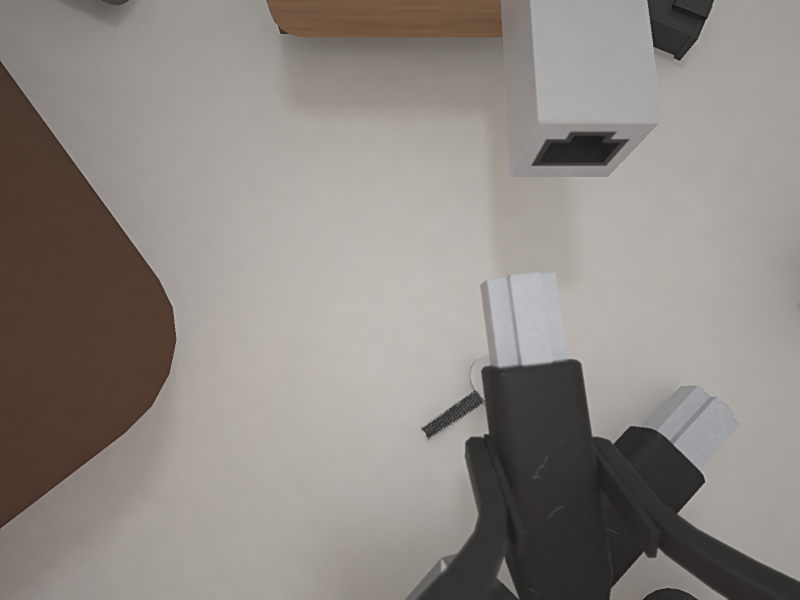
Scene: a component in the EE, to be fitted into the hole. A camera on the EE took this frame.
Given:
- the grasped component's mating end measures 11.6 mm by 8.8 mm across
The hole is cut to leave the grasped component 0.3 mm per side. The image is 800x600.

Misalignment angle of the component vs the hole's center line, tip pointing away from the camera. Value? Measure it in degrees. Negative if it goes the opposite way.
-8
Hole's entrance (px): (577, 153)
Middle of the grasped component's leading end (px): (516, 277)
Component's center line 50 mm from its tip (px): (557, 576)
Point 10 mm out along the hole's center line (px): (582, 204)
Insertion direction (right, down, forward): [0.00, -0.98, 0.20]
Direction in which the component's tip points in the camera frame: [-0.11, -0.99, 0.10]
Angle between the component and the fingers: 71°
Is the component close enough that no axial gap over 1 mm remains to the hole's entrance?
No
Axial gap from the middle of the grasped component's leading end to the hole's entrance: 22.8 mm
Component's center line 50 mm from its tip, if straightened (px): (532, 594)
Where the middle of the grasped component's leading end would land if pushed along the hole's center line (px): (509, 158)
